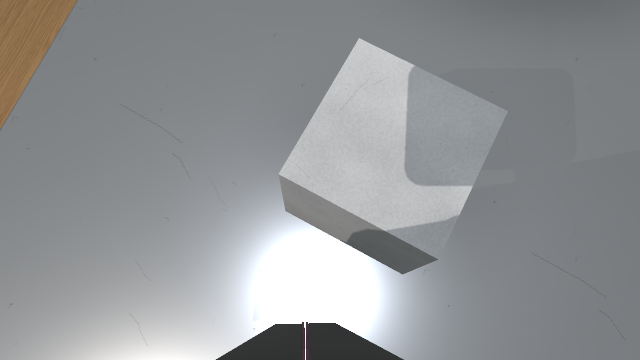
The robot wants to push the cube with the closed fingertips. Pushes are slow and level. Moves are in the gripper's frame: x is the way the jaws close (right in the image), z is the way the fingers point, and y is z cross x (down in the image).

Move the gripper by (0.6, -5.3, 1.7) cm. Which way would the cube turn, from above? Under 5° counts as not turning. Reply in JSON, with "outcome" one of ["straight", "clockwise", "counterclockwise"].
{"outcome": "clockwise"}

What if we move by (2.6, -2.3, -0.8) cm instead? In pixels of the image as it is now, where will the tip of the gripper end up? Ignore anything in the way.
(390, 261)

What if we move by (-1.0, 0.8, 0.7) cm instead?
(275, 347)
